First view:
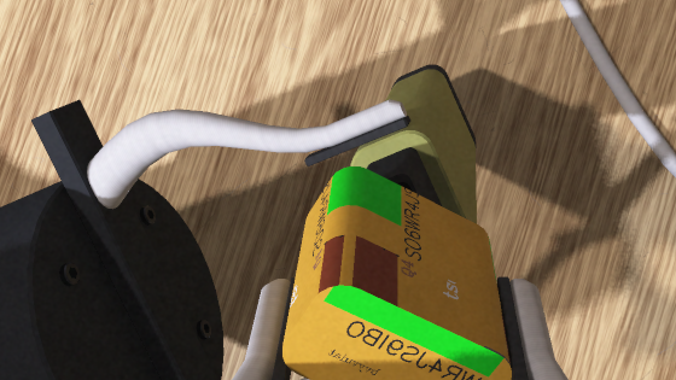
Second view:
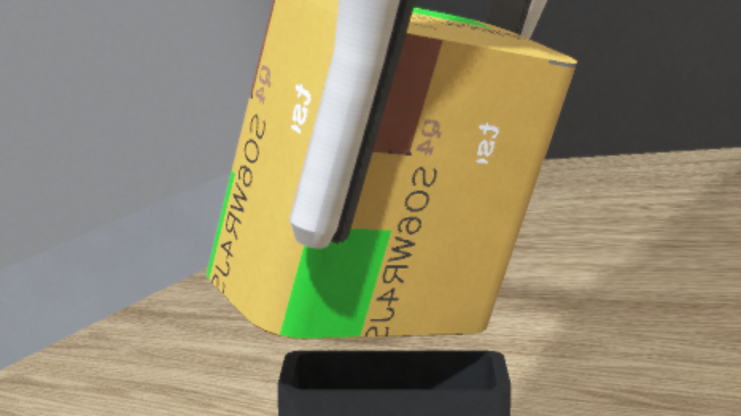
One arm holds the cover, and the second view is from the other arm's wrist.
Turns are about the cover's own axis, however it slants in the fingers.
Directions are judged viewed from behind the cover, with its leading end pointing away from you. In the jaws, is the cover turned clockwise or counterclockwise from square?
Clockwise
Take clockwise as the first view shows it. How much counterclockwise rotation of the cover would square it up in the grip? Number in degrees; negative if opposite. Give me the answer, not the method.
30
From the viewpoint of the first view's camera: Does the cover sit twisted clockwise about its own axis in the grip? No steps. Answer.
Yes
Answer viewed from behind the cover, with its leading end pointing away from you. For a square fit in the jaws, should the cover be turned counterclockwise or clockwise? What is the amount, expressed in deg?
Counterclockwise, 30°
